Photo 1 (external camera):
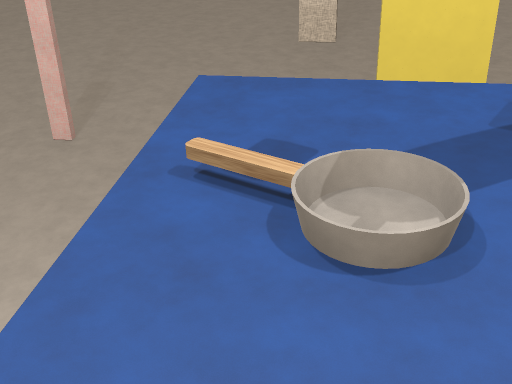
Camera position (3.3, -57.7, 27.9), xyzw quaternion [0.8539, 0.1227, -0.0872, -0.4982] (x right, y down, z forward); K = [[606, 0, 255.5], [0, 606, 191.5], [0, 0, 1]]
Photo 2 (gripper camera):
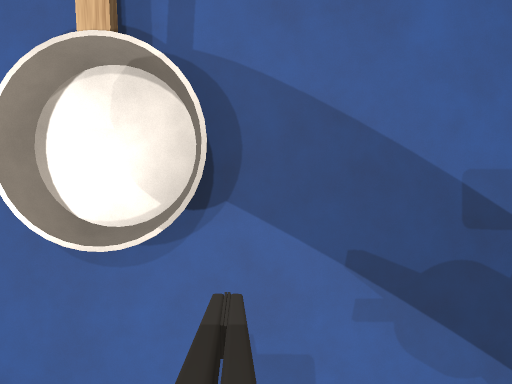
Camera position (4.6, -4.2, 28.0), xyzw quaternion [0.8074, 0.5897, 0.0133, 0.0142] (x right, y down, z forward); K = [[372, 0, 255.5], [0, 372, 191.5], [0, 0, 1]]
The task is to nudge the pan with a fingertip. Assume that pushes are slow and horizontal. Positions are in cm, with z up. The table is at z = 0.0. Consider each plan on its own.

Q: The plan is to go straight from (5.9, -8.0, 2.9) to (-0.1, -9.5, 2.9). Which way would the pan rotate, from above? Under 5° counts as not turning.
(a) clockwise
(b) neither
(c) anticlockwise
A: c

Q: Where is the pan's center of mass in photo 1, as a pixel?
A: (364, 208)

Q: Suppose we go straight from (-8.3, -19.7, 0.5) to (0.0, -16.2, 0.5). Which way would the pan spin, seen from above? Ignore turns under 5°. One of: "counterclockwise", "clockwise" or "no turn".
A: counterclockwise

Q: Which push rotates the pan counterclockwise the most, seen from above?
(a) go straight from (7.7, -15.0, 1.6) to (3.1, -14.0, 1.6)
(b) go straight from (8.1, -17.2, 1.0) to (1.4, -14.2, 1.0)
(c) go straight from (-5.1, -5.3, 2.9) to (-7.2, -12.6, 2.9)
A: (c)

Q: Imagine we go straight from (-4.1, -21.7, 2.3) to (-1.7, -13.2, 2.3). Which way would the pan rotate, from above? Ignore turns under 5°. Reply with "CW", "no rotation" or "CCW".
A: no rotation

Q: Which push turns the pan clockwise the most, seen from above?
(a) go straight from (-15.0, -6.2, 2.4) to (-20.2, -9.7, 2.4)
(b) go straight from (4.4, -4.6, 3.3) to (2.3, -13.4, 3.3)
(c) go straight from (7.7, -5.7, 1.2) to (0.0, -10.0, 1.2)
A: (b)
